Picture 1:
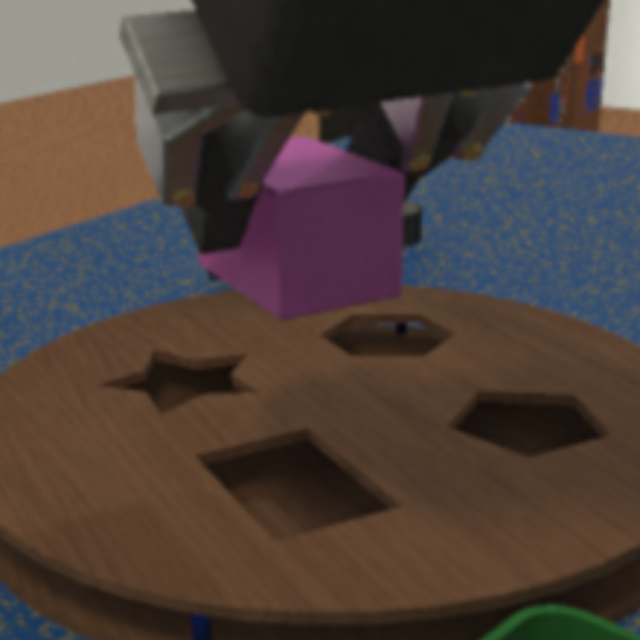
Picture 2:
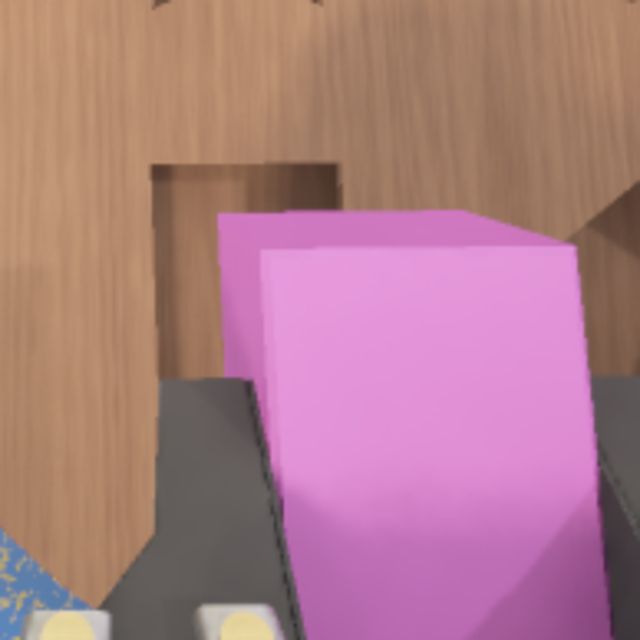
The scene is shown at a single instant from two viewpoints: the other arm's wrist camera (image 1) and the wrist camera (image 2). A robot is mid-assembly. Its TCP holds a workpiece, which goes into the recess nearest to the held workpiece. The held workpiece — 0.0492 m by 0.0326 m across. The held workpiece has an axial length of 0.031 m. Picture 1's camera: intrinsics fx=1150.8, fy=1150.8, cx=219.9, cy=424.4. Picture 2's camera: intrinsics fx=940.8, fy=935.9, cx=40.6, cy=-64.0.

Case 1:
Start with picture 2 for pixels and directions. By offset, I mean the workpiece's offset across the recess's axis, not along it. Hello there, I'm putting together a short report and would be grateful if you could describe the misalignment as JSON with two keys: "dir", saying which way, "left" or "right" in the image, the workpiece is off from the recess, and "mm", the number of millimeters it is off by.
{"dir": "right", "mm": 2.1}

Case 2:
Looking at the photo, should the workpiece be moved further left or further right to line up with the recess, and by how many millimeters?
Further left, 2.1 mm

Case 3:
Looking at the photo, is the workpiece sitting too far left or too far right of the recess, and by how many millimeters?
Too far right, 2.1 mm
